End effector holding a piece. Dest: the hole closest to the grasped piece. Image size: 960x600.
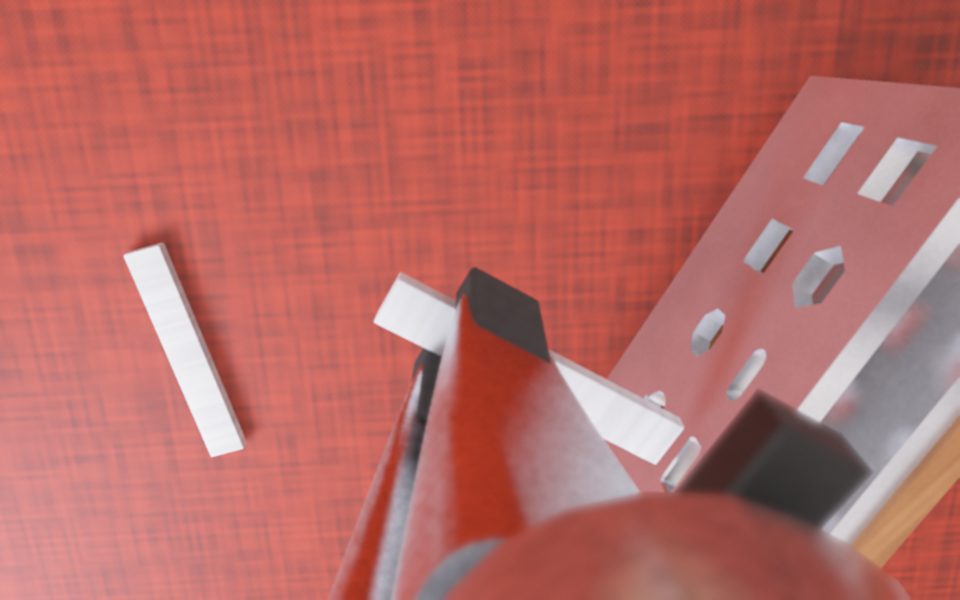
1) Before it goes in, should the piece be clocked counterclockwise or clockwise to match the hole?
counterclockwise

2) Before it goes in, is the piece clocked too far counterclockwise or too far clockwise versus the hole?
clockwise

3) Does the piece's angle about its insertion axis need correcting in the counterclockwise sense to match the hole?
Yes.

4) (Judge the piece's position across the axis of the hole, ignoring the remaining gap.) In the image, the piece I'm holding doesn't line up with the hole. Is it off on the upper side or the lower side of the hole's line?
upper

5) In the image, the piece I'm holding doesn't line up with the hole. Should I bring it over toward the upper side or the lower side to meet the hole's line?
lower

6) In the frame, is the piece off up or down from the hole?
up
